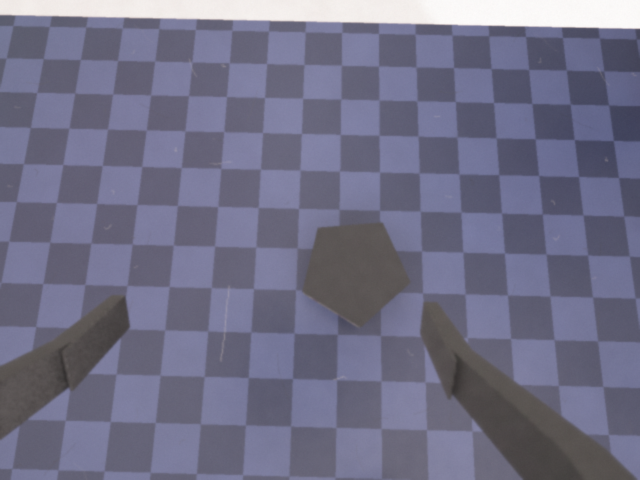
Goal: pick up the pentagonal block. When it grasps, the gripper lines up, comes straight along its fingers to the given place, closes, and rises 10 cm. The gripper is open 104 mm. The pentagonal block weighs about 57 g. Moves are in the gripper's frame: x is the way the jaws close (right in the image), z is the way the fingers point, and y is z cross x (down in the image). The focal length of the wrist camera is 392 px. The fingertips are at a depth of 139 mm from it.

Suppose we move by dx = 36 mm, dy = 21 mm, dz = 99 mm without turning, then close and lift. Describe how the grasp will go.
It's held firmly, and lifts cleanly.

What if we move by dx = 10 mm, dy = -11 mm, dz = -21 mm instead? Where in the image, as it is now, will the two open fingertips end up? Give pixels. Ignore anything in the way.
(123, 312) and (476, 320)

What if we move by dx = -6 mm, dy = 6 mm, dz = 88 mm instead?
(192, 245) and (373, 249)

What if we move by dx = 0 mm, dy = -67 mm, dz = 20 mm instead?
(129, 113) and (426, 119)

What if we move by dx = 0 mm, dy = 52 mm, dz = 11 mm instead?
(157, 408) and (402, 413)

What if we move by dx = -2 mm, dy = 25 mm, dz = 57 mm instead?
(184, 300) and (387, 305)

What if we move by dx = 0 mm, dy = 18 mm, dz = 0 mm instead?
(134, 355) and (416, 361)

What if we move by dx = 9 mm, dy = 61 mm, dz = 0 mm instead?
(172, 447) and (429, 453)

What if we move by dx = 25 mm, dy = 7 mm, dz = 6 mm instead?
(204, 321) and (482, 327)
